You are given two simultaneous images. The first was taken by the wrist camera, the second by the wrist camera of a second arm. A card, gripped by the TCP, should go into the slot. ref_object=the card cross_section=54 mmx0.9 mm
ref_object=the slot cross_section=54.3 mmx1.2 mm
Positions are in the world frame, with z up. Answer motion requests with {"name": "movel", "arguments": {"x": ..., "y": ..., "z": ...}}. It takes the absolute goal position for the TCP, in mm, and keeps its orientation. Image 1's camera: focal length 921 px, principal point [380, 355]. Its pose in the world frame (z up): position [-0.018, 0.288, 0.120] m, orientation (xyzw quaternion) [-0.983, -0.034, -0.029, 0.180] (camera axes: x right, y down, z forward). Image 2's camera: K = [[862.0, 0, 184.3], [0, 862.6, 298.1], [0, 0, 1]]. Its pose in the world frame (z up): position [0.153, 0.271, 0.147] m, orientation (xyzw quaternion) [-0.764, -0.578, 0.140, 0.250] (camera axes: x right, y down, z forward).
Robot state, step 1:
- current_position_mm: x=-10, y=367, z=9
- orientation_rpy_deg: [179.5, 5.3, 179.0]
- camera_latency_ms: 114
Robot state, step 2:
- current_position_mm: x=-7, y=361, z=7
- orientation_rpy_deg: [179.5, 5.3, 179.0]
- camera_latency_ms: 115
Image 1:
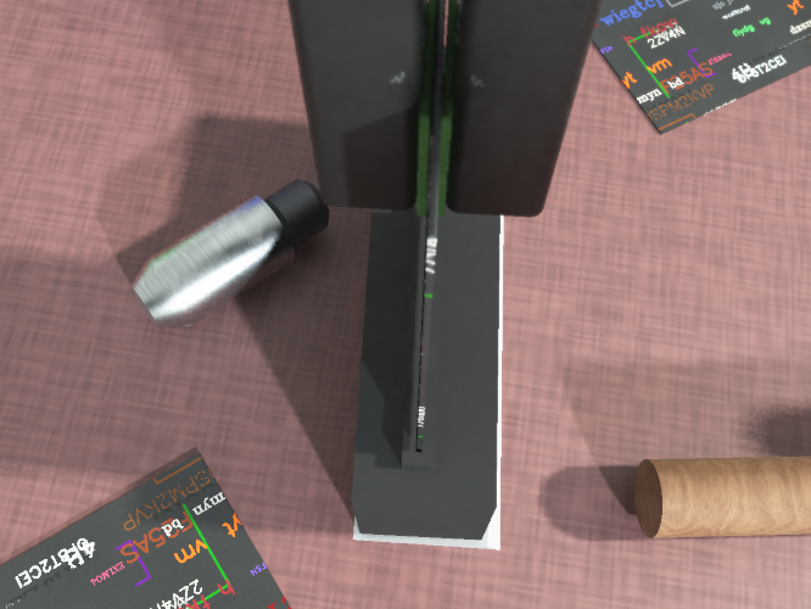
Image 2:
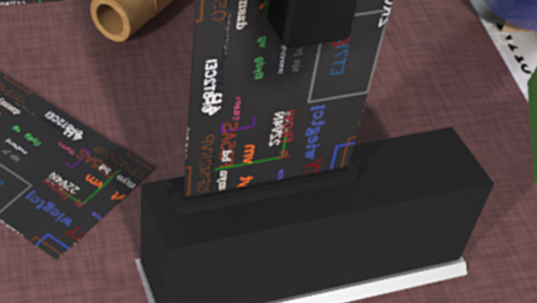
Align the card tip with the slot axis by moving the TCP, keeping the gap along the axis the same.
{"name": "movel", "arguments": {"x": -7, "y": 361, "z": 7}}

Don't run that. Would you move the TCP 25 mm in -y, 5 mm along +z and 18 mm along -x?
{"name": "movel", "arguments": {"x": -25, "y": 336, "z": 12}}

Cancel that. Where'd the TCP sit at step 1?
x=-10, y=367, z=9
